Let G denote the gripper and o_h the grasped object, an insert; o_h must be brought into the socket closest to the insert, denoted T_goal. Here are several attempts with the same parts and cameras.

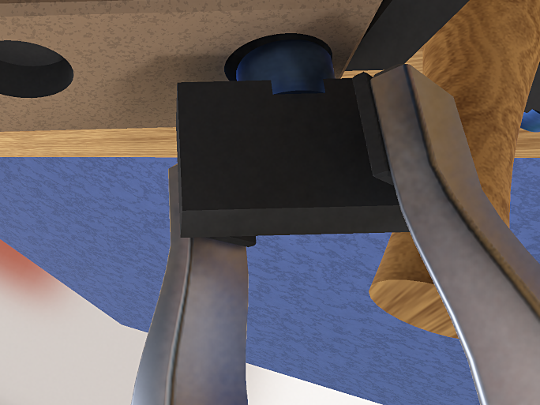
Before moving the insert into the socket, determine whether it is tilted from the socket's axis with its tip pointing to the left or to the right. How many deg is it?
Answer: 0°
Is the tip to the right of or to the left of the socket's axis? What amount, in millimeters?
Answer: 1.0 mm right
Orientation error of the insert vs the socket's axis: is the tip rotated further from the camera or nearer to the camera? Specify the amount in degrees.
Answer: 0°
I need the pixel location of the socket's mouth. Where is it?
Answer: x=277, y=65
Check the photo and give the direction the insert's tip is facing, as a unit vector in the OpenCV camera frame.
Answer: [-0.02, -0.89, 0.46]
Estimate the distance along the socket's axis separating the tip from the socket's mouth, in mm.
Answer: 0.2

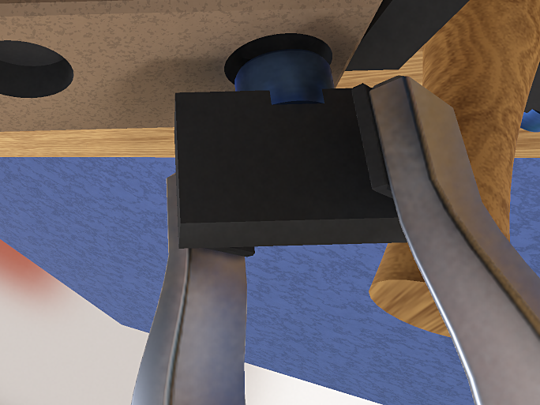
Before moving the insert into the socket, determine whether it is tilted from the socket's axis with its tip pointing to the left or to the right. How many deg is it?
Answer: 0°
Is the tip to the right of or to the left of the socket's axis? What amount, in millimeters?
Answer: 0.5 mm right
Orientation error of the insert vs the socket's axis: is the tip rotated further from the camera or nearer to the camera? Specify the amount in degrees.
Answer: 0°
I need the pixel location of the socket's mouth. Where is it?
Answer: x=277, y=65
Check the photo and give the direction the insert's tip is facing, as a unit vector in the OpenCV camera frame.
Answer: [-0.02, -0.89, 0.46]
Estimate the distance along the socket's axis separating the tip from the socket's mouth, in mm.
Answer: 2.1

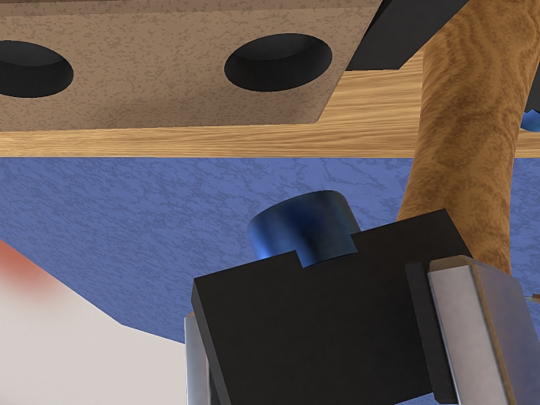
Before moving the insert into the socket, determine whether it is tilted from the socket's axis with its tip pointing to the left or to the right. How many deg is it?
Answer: 14° left
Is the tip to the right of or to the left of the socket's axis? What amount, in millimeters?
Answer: 0.9 mm left
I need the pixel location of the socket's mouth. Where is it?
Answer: x=277, y=65
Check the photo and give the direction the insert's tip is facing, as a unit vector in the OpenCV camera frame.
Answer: [-0.26, -0.83, 0.49]
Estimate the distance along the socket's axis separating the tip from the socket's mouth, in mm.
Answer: 29.9

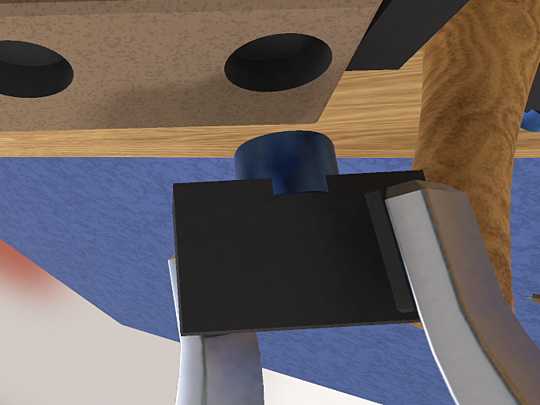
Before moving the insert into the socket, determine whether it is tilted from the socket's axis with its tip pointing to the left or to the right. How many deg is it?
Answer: 1° left
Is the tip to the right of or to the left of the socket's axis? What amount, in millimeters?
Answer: 1.3 mm left
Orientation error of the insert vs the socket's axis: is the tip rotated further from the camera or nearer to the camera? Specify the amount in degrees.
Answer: 4° nearer
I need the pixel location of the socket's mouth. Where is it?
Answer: x=277, y=65
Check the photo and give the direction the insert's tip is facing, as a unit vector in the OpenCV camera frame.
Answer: [-0.05, -0.92, 0.40]
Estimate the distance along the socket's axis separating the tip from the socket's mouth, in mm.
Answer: 16.9

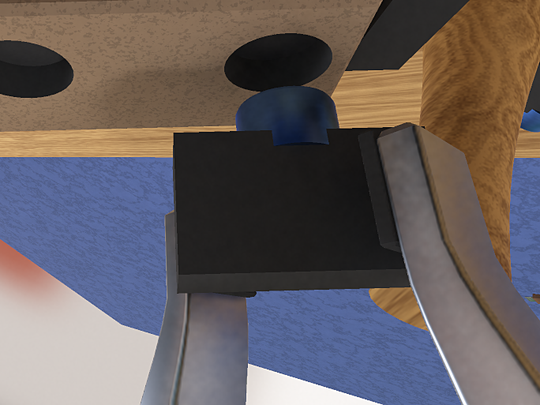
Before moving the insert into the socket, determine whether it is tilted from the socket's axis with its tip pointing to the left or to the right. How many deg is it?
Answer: 0°
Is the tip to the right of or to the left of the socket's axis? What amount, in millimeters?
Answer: 0.0 mm
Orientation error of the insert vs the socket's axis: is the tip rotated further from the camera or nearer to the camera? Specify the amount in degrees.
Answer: 0°
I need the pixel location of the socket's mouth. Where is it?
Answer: x=277, y=65
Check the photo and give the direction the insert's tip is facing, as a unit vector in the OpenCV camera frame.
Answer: [-0.02, -0.89, 0.46]
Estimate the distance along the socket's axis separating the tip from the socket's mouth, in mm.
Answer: 10.2

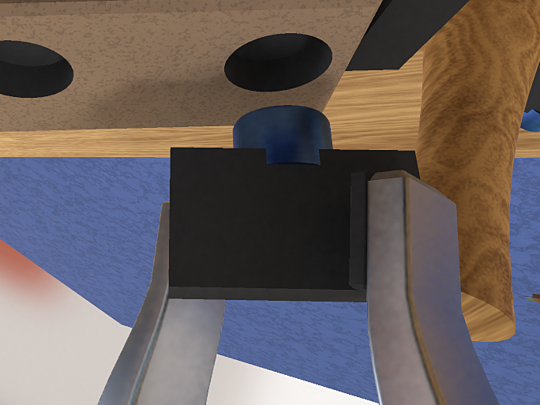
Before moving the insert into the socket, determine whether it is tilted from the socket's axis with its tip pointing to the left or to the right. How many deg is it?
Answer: 3° right
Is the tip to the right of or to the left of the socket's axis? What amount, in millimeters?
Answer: 1.1 mm left
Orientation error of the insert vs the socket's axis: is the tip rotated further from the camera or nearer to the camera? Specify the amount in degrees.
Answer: 2° nearer
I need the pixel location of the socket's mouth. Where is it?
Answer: x=277, y=65
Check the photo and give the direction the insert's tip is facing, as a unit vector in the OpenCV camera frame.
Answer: [0.02, -0.91, 0.42]
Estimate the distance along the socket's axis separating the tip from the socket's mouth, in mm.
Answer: 11.6
